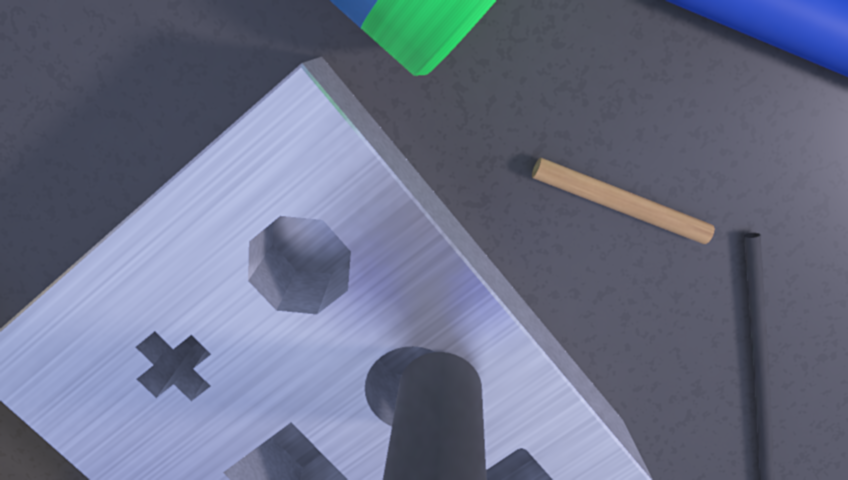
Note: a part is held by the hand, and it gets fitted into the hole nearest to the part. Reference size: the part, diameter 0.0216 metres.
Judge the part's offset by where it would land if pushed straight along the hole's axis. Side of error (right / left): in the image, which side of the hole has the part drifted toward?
Right
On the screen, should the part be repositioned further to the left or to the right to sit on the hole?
It should be repositioned further to the left.
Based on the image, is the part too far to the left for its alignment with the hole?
No
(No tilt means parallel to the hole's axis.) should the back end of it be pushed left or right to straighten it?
right
